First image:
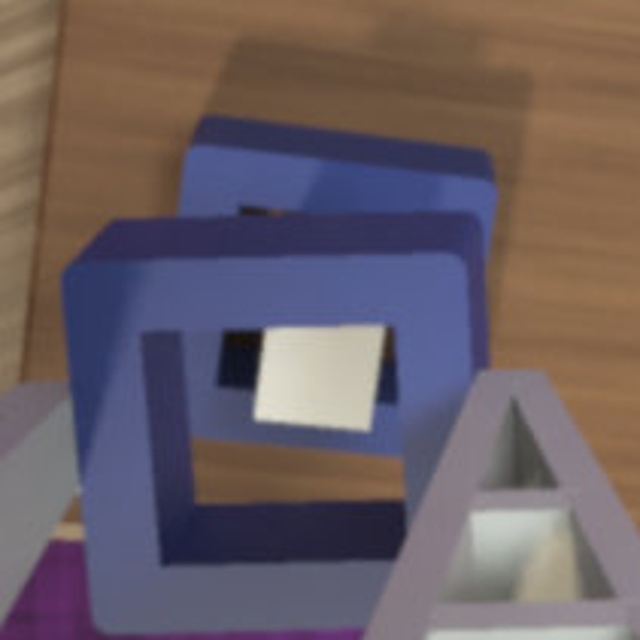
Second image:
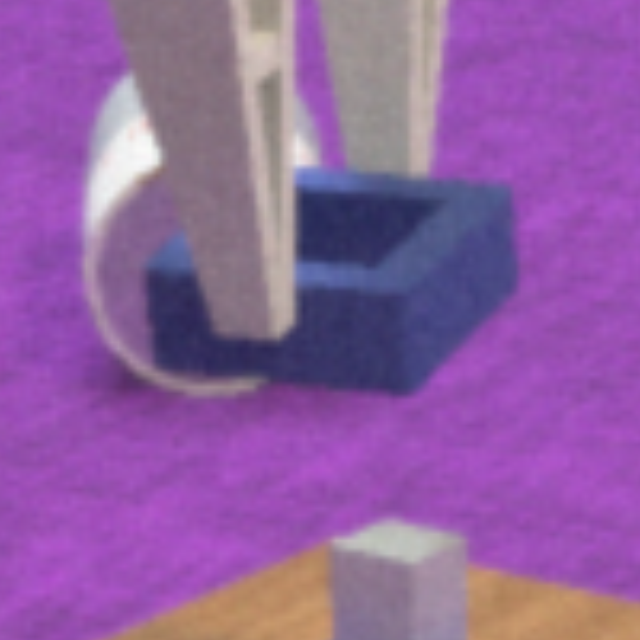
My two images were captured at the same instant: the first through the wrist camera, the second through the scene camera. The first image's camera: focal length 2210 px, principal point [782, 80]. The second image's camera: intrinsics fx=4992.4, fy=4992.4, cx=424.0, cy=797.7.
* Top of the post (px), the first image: [319, 371]
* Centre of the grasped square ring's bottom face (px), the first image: [305, 391]
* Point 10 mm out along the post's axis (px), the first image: [315, 422]
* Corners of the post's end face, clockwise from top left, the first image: [268, 311], [384, 324], [369, 430], [253, 419]
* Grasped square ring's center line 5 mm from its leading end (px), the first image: [290, 419]
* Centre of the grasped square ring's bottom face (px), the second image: [338, 328]
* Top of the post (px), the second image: [399, 541]
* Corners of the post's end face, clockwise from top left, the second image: [331, 544], [387, 519], [467, 537], [412, 562]
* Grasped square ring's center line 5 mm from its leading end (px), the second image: [333, 276]
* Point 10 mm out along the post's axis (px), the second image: [400, 433]
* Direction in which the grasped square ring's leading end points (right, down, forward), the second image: [0.07, 0.88, 0.47]
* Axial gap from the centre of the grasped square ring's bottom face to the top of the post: 19 mm
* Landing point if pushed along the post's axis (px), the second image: [338, 532]
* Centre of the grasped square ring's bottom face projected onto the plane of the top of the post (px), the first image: [314, 297]

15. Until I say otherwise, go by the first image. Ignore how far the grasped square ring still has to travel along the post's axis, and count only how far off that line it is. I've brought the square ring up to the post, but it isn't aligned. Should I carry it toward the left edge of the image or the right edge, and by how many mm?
The right edge, 1 mm

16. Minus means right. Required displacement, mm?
-1 mm

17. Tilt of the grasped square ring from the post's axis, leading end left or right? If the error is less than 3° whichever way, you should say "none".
Right

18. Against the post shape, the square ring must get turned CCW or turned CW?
CW

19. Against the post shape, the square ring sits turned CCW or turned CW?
CCW

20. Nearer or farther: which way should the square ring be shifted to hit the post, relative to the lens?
Farther

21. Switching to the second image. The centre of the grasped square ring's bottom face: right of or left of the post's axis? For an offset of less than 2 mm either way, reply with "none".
Left

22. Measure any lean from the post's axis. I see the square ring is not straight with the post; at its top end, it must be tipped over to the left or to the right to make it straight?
It must be tipped to the right.
